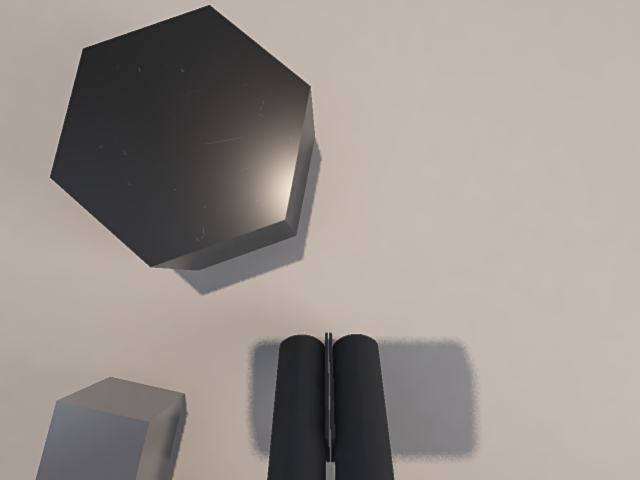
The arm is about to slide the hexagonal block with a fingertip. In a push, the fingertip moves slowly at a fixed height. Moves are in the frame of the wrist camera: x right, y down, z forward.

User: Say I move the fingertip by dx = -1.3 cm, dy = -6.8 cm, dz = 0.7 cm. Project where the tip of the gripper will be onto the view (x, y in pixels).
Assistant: (287, 127)

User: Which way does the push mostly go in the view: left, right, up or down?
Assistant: up

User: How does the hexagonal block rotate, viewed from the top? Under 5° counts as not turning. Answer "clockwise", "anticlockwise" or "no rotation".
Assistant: anticlockwise

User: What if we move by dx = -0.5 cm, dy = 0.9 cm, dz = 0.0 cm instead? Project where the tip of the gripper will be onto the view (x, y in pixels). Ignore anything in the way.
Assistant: (311, 376)

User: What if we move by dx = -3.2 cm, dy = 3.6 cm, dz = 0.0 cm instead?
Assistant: (223, 467)
